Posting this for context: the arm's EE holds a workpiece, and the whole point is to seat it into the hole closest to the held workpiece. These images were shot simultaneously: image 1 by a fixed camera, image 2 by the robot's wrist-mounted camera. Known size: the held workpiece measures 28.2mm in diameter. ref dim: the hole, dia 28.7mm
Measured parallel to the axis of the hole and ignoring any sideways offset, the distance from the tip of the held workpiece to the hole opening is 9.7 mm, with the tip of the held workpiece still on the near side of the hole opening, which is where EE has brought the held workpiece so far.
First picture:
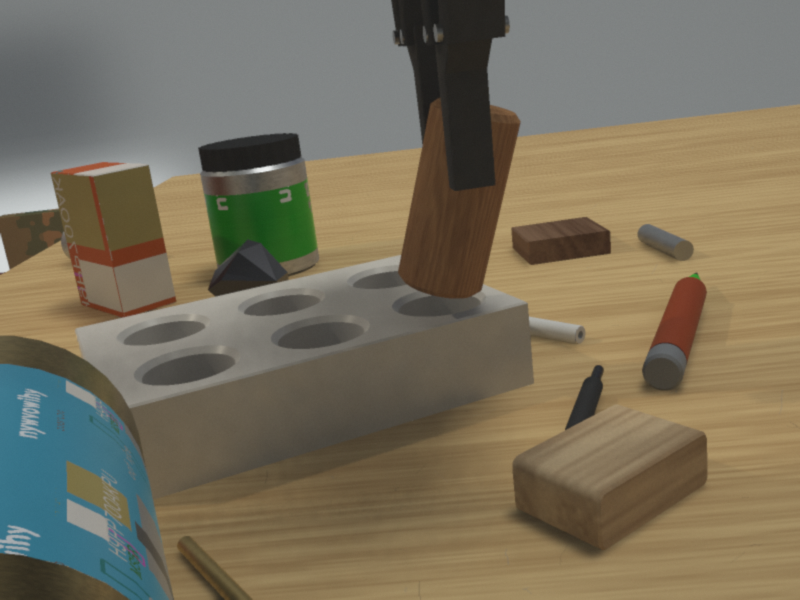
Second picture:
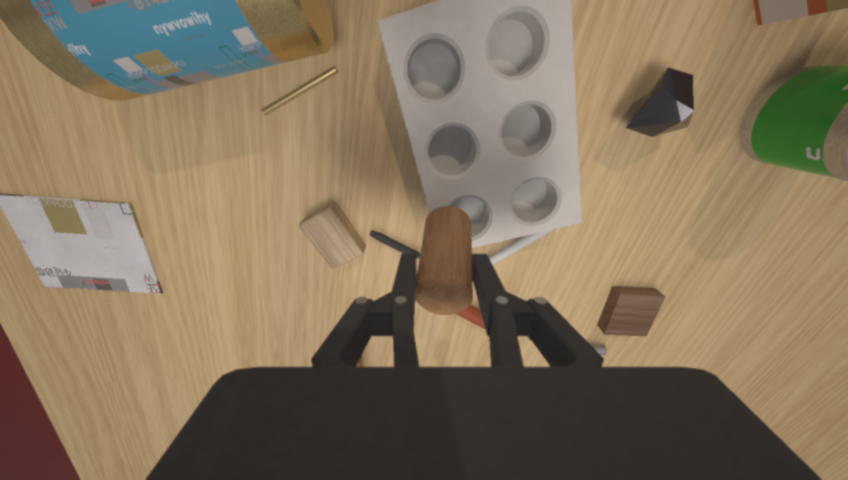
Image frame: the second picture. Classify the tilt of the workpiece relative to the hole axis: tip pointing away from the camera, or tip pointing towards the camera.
Towards
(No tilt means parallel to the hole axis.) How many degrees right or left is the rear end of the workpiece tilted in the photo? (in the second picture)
10° left.
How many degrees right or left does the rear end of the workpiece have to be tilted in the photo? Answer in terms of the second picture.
10° right.
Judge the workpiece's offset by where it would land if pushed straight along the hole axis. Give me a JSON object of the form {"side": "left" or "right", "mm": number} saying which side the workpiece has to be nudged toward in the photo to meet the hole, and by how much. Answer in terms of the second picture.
{"side": "right", "mm": 12}
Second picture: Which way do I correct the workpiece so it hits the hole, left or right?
right
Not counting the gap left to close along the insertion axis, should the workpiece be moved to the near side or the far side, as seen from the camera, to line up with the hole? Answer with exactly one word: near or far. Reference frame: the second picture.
far
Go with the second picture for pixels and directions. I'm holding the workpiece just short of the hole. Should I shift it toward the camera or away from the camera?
I should shift it away from the camera.
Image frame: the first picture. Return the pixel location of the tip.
(438, 284)
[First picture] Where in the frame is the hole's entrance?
(438, 301)
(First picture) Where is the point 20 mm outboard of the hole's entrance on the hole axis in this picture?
(432, 245)
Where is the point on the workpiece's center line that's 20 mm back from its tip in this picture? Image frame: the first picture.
(451, 226)
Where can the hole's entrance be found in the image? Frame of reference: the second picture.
(467, 219)
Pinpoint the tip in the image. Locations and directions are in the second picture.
(448, 222)
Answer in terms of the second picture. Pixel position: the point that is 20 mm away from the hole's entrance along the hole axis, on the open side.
(471, 232)
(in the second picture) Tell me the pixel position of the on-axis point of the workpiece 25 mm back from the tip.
(446, 250)
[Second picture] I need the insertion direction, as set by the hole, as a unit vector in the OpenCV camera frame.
[0.00, -0.44, 0.90]
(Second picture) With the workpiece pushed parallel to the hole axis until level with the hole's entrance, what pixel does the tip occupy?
(447, 216)
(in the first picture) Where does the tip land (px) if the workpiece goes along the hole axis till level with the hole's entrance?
(442, 312)
